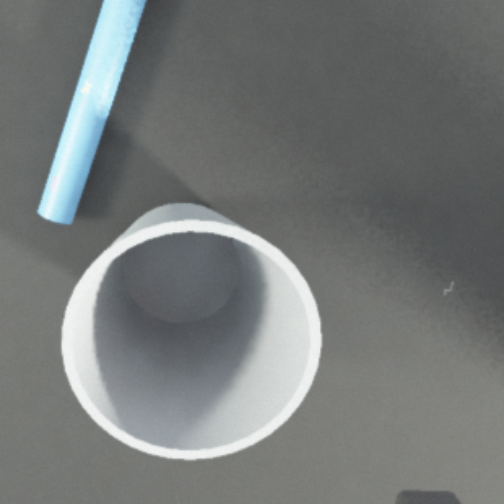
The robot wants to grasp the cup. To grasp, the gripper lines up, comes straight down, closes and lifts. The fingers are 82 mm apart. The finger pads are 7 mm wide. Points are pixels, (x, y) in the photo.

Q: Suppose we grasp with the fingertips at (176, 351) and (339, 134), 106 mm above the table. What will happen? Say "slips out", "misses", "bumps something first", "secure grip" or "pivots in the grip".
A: misses
